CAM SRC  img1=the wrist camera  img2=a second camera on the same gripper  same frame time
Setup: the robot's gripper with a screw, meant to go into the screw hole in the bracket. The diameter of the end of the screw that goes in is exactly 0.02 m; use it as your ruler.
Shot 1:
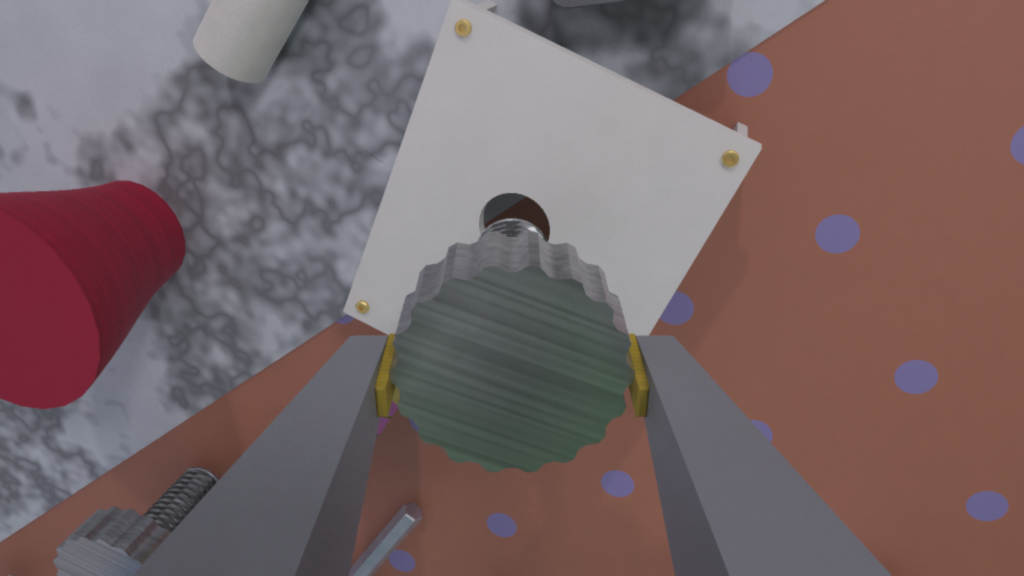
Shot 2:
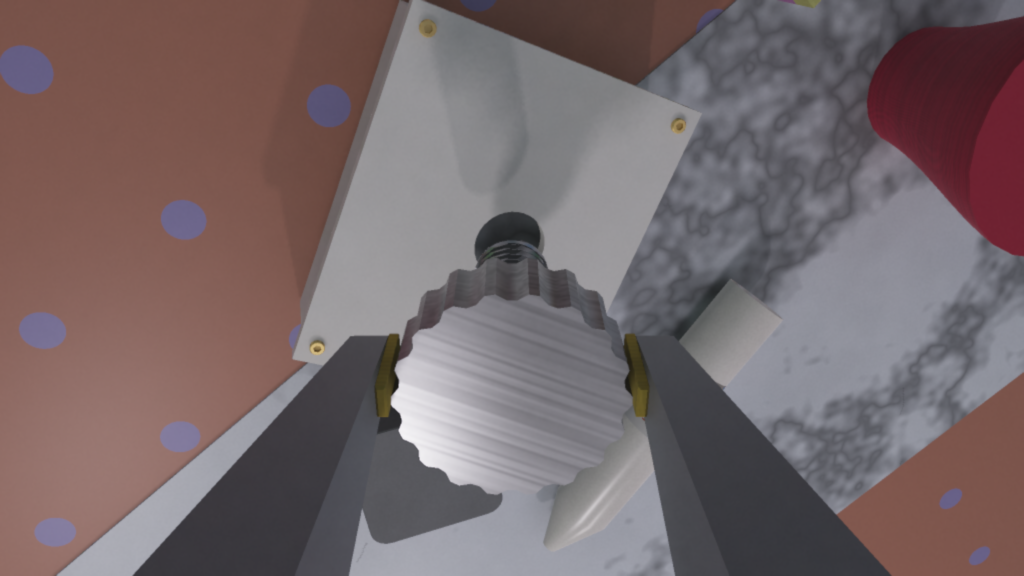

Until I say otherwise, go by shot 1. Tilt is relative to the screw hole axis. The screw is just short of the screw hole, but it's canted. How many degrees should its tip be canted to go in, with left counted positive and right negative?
-14.9°
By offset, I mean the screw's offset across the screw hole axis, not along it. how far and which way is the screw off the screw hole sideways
3.8 mm right
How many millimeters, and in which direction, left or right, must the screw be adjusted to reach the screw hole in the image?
3.8 mm, left
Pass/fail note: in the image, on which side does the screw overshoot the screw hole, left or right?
Right
